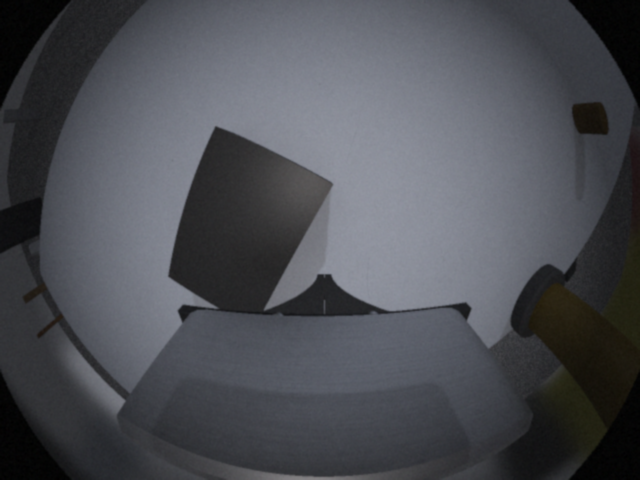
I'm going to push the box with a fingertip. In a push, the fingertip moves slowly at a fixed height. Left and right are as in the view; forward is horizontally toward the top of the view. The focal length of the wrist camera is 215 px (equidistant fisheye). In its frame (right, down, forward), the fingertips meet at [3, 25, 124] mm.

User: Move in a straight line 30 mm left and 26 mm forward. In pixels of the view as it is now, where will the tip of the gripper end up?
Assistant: [270, 240]

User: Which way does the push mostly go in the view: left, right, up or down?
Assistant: left

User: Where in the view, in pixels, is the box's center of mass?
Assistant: [239, 231]

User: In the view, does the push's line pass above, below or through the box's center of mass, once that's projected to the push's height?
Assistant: Above it

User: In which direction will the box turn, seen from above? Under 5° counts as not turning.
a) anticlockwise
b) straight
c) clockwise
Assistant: a
